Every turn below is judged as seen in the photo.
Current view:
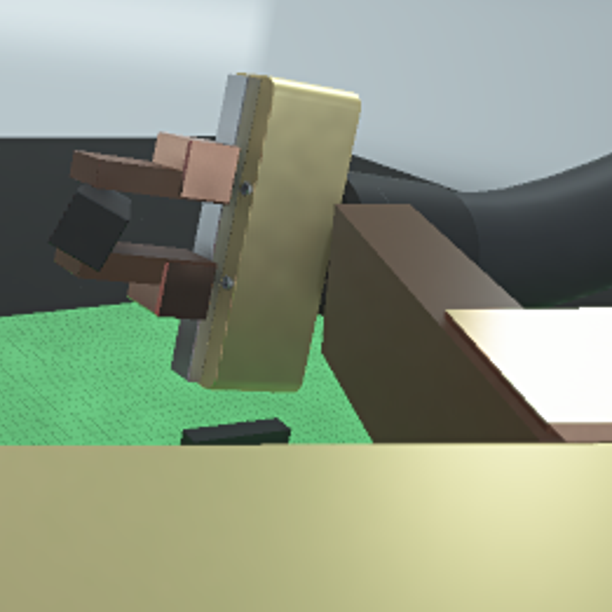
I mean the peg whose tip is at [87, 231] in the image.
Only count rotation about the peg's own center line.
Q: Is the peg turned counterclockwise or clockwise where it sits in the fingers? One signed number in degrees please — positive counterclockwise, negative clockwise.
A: -19
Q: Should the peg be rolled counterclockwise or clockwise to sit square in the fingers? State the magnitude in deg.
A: counterclockwise, 19°
